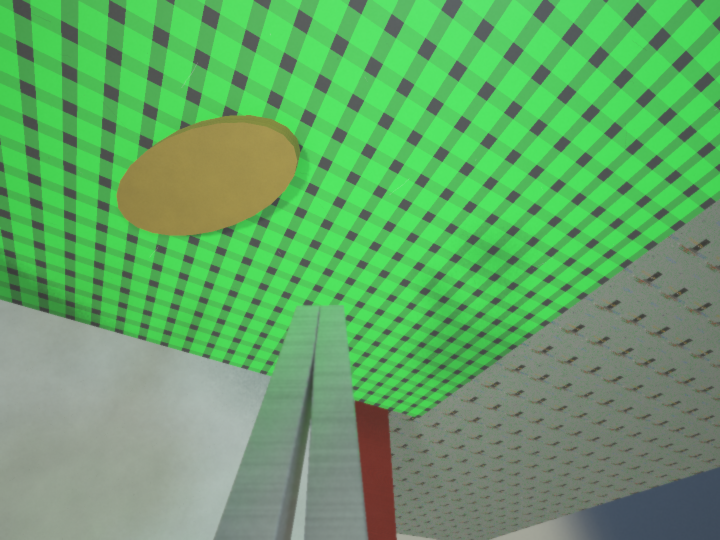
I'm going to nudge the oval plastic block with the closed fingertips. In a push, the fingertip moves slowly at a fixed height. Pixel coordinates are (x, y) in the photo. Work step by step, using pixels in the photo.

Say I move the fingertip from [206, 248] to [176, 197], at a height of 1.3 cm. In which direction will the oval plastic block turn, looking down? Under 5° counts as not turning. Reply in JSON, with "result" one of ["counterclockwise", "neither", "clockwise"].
Center of mass: [207, 180]
Looking along the push, its line passes 3.0 cm left of the center of mass.
Pushing on the left turns it clockwise.
Answer: {"result": "clockwise"}
